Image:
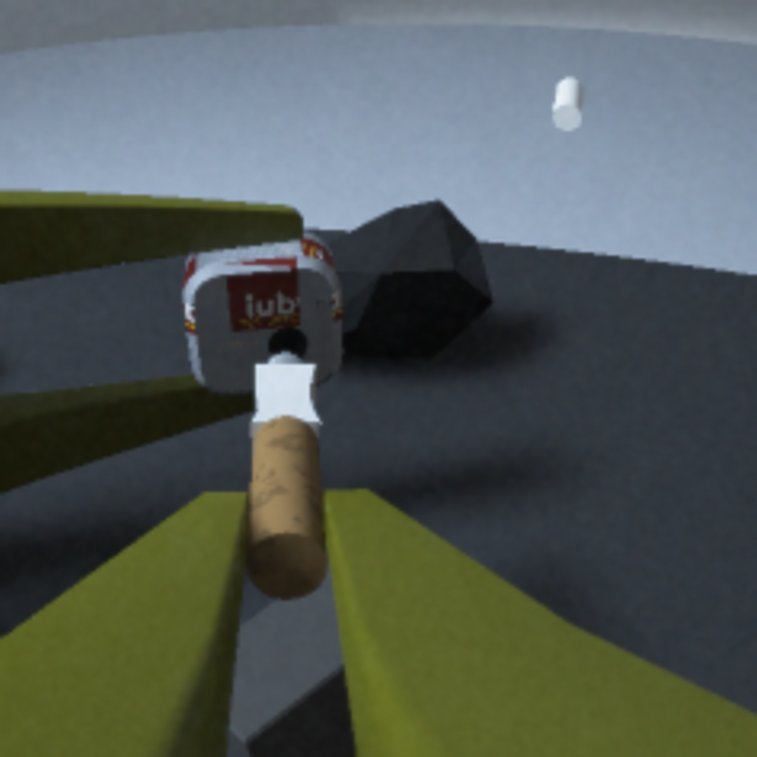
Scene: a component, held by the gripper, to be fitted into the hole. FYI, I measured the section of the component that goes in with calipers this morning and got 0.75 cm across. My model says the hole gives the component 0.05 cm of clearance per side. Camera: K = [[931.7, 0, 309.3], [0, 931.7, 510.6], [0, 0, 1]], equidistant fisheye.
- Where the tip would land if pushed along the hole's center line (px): (278, 316)

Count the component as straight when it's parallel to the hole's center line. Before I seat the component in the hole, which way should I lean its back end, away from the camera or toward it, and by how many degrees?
Away from the camera, by 9 degrees.

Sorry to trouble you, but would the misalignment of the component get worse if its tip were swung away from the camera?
Yes
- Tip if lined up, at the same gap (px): (296, 401)

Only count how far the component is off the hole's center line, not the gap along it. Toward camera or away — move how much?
7 mm away from the camera.

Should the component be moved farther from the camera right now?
Yes
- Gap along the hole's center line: 23 mm

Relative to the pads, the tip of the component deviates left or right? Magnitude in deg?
0 degrees
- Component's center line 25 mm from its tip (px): (285, 425)
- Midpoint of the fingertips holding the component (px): (286, 502)
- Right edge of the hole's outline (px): (307, 342)
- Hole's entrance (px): (288, 345)
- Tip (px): (285, 370)

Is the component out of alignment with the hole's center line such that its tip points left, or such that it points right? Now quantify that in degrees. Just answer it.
3 degrees right

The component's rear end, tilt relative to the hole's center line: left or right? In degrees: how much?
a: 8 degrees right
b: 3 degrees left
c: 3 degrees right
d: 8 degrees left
b
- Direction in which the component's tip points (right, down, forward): [-0.03, -0.50, 0.87]
